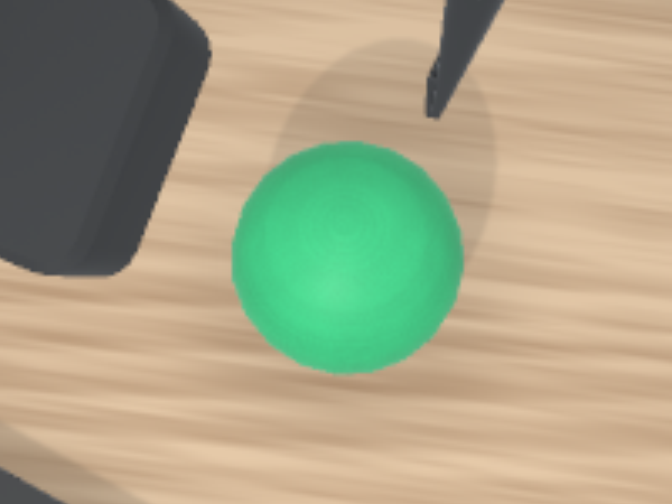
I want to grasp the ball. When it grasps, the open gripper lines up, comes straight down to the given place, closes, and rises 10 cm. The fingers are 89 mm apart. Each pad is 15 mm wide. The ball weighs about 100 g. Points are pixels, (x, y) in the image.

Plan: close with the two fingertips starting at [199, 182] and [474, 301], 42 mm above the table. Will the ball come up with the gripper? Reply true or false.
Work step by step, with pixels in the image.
Way in: clear.
The fingers overlap it by 27 mm from their tips.
Width at the pads: 67 mm
Once gripped, the pads press on it about 10° from head-on.
Weight: about 100 g
Center of mass: [347, 258], 2 mm horizontally from the middle of where it's gripped
The pads can hold that.
Answer: true
